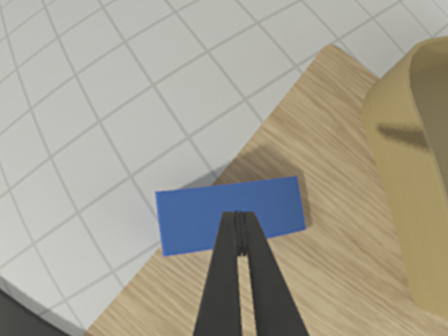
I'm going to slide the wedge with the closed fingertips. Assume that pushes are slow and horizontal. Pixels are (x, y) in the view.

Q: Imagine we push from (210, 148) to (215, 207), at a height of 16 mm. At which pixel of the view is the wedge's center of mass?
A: (216, 216)

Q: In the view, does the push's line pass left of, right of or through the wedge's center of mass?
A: Through it

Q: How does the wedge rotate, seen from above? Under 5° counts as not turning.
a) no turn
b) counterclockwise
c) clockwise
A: a
